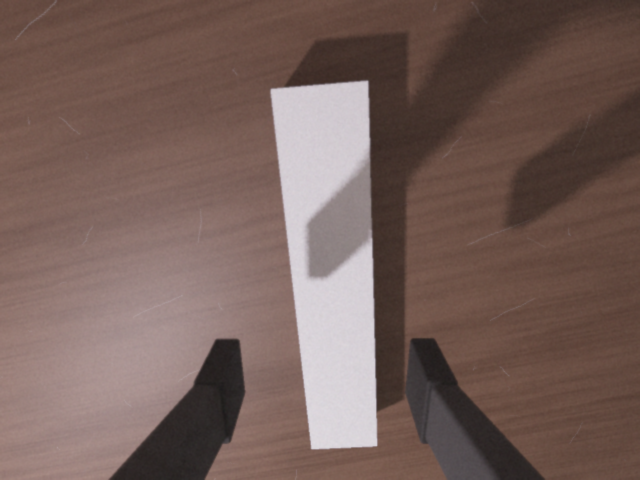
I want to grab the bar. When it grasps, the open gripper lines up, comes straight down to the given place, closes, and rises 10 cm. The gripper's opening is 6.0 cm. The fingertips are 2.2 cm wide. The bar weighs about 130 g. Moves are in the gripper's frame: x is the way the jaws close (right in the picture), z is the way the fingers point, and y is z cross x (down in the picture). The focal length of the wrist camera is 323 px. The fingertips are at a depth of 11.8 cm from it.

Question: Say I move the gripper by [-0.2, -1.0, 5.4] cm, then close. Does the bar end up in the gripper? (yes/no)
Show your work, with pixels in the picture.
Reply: Open fingertips: [262, 277] and [379, 276]
Their height above the table: 0.4 cm
Way in: clear.
The fingers overlap it by 1.7 cm from their tips.
Width at the pads: 3.7 cm
Once gripped, the pads press on it head-on.
Weight: about 130 g
Center of mass: [333, 291], 0.5 cm horizontally from the middle of where it's gripped
The pads can hold that.
Answer: yes

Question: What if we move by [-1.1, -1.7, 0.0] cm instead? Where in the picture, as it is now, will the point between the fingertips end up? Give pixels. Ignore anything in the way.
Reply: [291, 327]

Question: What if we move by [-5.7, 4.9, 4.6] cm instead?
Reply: [222, 381]

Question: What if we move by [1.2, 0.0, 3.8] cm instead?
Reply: [350, 311]

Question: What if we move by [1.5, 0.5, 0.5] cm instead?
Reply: [362, 367]

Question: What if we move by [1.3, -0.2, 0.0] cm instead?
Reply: [360, 362]
